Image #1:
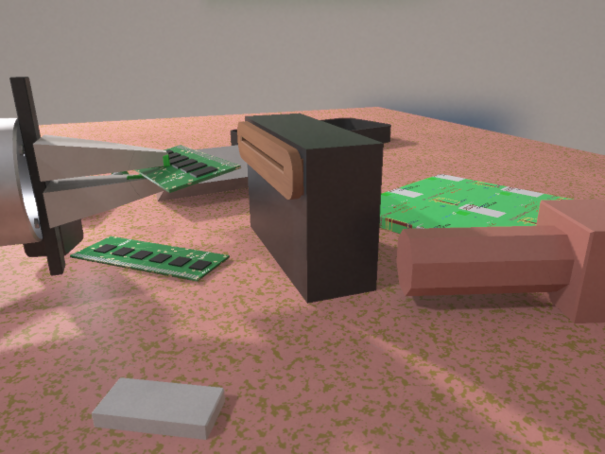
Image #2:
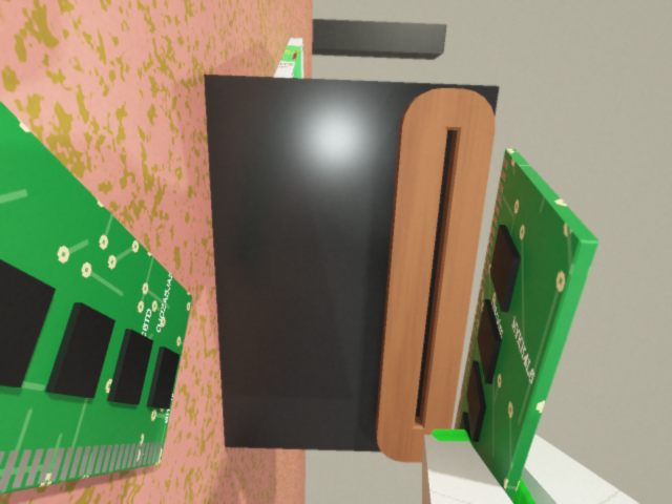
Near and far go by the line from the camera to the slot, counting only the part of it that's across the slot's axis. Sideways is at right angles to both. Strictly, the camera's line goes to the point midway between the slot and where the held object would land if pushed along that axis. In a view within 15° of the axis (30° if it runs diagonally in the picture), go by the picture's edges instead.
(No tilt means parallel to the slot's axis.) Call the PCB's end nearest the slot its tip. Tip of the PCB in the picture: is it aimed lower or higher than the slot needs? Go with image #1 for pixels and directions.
higher
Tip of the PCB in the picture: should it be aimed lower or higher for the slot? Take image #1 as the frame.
lower
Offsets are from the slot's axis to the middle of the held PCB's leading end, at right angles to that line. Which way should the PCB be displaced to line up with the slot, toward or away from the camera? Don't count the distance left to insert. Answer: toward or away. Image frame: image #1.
away
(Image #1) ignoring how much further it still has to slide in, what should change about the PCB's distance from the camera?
make it farther
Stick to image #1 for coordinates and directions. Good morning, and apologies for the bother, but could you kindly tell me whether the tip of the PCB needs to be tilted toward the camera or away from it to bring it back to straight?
Toward
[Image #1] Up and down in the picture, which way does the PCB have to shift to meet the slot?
Down
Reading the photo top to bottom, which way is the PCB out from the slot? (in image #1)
Toward the top
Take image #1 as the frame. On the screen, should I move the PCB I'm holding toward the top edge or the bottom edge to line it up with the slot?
bottom
